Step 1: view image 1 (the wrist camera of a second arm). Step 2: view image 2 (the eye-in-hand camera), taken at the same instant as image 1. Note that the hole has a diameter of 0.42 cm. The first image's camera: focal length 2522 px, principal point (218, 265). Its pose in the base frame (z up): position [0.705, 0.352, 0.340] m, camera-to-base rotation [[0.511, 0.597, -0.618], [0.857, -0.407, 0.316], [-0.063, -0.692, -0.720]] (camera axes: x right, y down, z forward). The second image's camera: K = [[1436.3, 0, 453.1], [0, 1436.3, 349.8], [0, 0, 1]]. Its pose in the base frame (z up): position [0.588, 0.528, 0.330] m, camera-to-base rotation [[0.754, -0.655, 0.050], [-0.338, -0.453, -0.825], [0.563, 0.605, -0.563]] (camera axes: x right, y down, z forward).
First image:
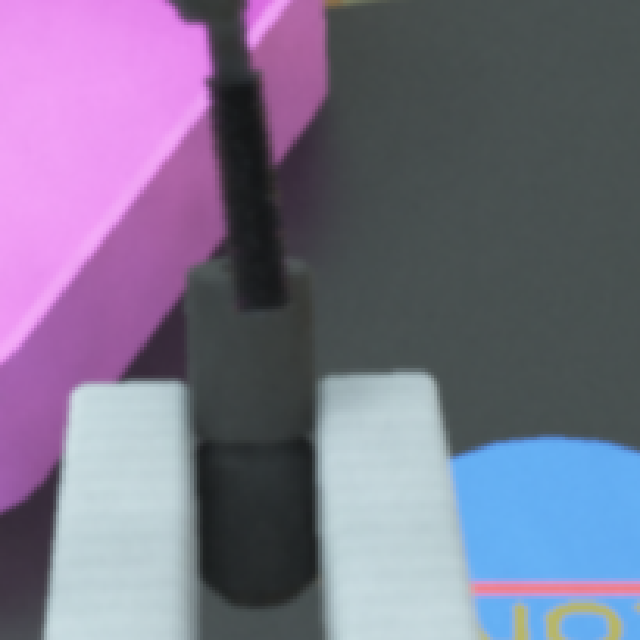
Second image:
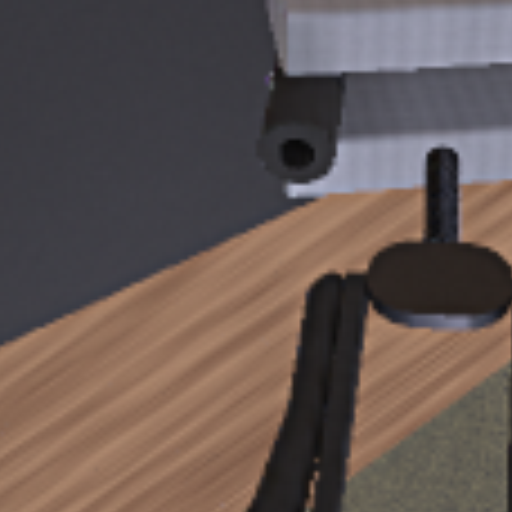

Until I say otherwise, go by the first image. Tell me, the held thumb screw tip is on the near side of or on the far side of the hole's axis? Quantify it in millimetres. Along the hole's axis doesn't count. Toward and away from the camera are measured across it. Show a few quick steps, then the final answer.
The first image: tip at (264, 309), hole at (248, 266)
The second image: tip at (442, 158), hole at (296, 154)
Let g be the gap along the axis, d the offset away from the first image's camera, and s the offset to the right in the first image
s ≈ 0.9 mm
In the first image it looks -2.8 mm out along the axis: 0.98 g + 0.18 d = -2.8
In the second image it looks 16.4 mm across the axis (right is positive): -0.99 d - 0.15 s = 16.4
Solving: g = 0.2 mm, d = -16.7 mm
Answer: 16.7 mm to the near side
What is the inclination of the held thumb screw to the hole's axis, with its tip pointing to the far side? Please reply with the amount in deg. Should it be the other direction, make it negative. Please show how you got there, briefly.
If it were straight, the held thumb screw would be seen about 79° from end-on
It's seen about 77° from end-on
Its tail end leans 79 - 77 = 2° to the near side, so its tip points to the far side
Answer: 2
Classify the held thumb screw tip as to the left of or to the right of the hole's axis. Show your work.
Tip at (264, 309), hole at (248, 266)
Gap along the axis ≈ 0.3 mm
Pushed straight in, it lands at (264, 314)
Its miss has a component of 14.2 px right
Scale that way ≈ 15.03 px/mm
Offset = 14.2 / 15.03 = 0.9 mm
Answer: Right
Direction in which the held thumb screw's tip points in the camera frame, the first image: [0.13, 0.97, 0.20]
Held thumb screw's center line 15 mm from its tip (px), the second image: (441, 250)
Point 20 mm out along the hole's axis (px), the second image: (276, 264)
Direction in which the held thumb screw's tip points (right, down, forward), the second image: [0.01, -0.74, 0.67]
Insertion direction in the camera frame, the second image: [0.02, -0.67, 0.74]
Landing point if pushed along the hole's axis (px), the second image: (442, 157)
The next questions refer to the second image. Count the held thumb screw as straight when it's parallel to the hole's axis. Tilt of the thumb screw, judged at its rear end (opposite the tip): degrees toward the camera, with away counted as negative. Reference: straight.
-5°
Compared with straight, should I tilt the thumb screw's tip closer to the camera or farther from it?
Farther from the camera.
